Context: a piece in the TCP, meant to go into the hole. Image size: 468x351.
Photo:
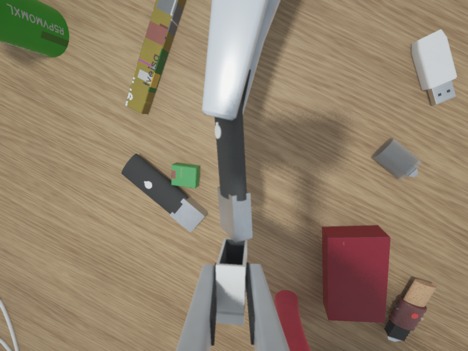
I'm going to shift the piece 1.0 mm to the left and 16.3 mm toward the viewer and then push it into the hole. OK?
No. Tilt the piece's tail end 4° to the right, pivoting on its leading end. Turn it 29° clockwise, as seen from its tail end. Then make that move, and guide it straight in.
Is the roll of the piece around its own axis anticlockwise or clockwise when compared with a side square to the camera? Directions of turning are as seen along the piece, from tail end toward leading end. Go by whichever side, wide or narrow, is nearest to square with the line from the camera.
Anticlockwise
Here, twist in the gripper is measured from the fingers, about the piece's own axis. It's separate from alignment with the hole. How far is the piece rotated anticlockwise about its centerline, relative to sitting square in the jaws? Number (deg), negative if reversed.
29
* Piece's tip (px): [235, 232]
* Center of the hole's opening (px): [233, 250]
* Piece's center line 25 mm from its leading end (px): [232, 190]
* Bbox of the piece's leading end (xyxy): [221, 223, 251, 242]
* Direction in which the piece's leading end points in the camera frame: [0.06, 0.98, 0.19]
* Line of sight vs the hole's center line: 60°
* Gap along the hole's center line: 2.1 mm
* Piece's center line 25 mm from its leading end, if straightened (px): [235, 190]
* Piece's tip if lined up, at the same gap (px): [233, 247]
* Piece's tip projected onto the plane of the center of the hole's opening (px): [235, 235]
